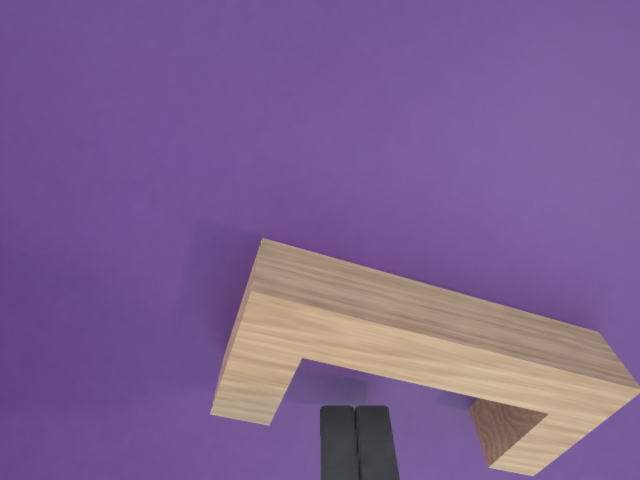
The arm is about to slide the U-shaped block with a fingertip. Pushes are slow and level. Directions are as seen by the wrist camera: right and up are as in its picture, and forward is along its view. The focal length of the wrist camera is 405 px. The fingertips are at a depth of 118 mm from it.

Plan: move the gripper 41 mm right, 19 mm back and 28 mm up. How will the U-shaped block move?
It slides, and turns counterclockwise by about 20° (seen from above).
